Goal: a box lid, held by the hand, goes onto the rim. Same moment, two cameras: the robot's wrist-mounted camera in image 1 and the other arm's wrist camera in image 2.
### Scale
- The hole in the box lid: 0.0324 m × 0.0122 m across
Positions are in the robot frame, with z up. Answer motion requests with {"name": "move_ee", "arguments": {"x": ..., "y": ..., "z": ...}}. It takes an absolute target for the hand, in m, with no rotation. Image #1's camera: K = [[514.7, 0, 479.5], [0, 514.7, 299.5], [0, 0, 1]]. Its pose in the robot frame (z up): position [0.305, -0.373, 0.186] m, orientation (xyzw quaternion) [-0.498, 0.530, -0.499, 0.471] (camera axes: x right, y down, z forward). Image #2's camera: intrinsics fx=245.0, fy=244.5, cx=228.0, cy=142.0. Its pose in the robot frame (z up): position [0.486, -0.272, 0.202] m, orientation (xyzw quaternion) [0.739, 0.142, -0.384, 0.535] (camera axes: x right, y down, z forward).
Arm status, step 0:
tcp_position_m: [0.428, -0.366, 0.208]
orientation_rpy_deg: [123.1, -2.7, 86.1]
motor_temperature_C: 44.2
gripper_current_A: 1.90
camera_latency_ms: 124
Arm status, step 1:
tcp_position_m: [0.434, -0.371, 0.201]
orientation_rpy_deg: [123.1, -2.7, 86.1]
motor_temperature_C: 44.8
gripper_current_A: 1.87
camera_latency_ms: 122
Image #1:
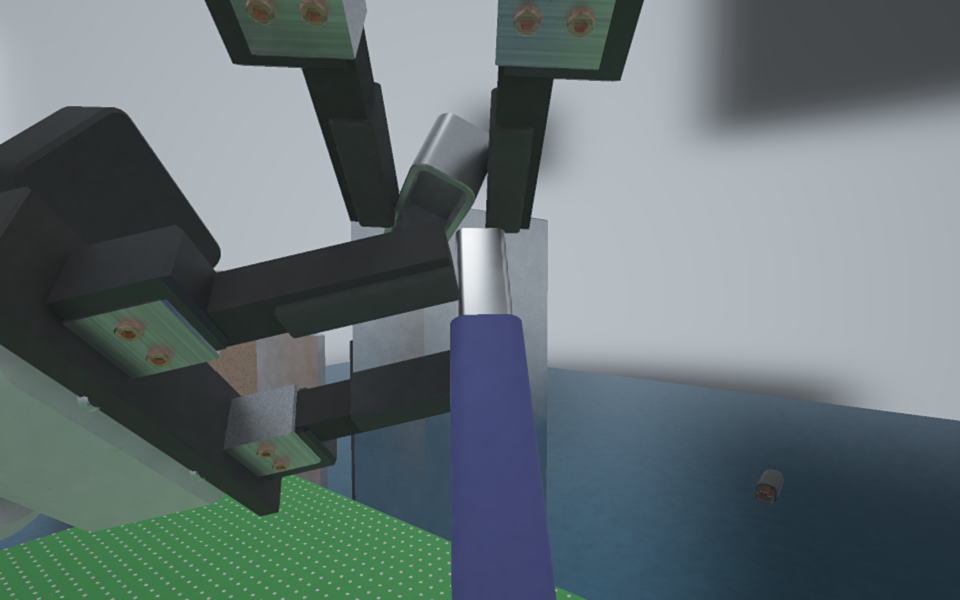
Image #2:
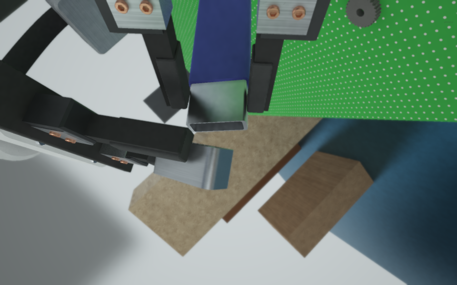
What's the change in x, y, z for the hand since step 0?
[0.006, -0.005, -0.007]
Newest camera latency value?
122 ms
